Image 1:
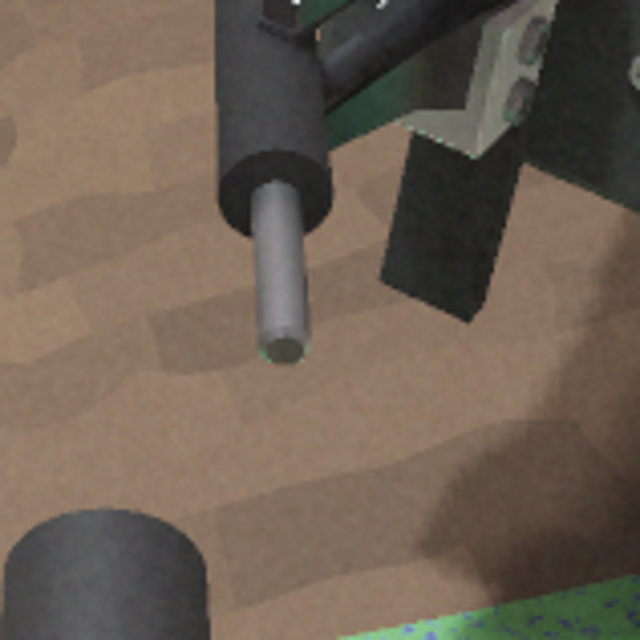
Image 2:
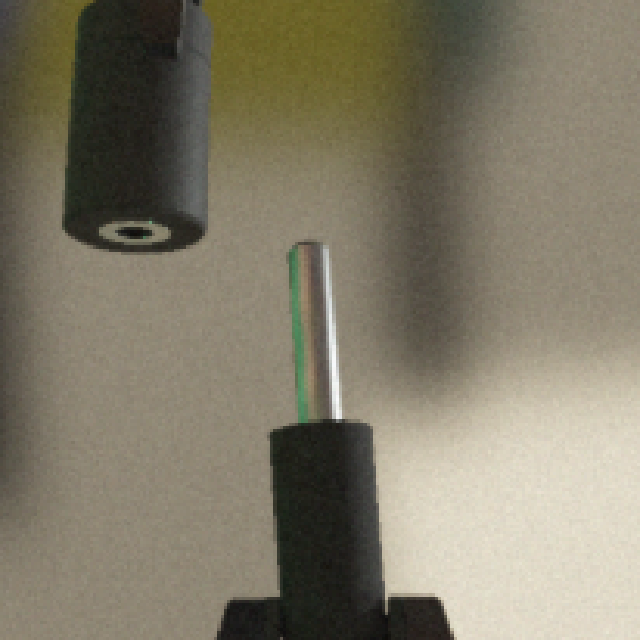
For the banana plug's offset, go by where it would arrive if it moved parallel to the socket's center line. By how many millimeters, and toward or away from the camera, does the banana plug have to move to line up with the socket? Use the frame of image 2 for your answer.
13 mm away from the camera.
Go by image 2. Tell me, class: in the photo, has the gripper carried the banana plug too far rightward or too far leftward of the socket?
It has carried it too far rightward.
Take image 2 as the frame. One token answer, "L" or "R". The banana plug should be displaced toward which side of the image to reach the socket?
L
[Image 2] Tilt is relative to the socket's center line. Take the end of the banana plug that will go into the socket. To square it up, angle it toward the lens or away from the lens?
Toward the lens
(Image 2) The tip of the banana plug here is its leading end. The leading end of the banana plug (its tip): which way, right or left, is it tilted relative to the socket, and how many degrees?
Left, 3°
